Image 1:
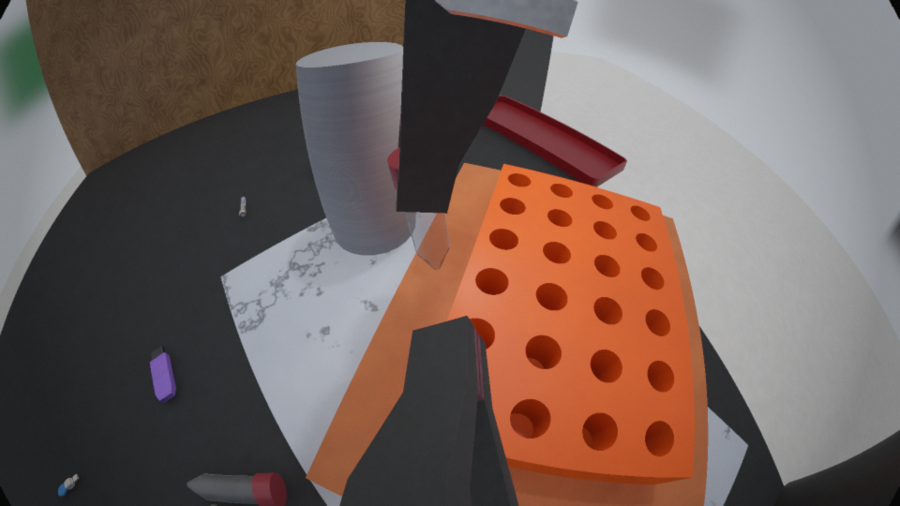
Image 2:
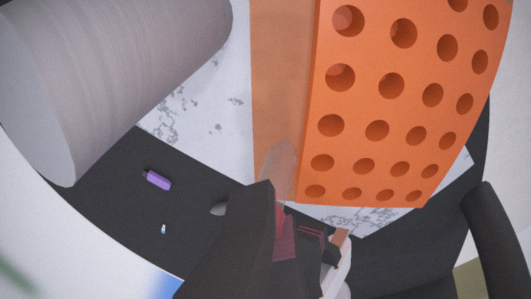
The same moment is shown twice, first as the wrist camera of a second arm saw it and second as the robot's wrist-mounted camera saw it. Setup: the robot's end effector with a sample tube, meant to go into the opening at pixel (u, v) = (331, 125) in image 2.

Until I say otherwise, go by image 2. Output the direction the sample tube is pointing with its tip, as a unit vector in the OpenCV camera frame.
[0.26, -0.64, 0.72]

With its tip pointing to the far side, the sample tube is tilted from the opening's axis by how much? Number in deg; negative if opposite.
0

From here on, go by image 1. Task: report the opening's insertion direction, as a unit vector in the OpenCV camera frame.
[-0.03, 0.67, 0.74]

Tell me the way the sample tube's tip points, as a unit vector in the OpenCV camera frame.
[0.11, 0.67, 0.73]

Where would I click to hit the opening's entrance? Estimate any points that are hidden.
(492, 281)

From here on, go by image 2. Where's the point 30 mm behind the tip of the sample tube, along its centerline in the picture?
(276, 174)

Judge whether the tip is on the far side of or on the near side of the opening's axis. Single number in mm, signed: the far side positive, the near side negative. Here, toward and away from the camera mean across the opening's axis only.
3.1

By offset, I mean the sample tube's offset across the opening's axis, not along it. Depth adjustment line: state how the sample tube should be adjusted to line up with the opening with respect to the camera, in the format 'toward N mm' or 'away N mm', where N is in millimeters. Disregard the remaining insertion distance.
toward 3.1 mm

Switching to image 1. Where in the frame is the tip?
(436, 266)

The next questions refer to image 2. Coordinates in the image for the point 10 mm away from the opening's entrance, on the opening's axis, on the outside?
(333, 134)

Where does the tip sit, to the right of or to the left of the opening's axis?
left

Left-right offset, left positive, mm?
30.3 mm

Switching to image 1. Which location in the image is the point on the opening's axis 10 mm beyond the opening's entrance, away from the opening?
(494, 269)

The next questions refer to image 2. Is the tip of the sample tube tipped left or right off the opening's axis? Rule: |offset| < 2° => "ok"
right

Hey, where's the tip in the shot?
(286, 141)

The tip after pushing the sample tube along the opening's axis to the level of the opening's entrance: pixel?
(287, 132)

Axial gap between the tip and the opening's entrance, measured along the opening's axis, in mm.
10.4 mm

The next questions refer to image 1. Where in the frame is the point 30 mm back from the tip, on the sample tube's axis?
(427, 224)

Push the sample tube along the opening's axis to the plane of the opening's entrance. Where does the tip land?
(436, 278)

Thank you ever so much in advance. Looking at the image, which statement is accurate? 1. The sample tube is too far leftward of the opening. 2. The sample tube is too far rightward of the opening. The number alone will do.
1
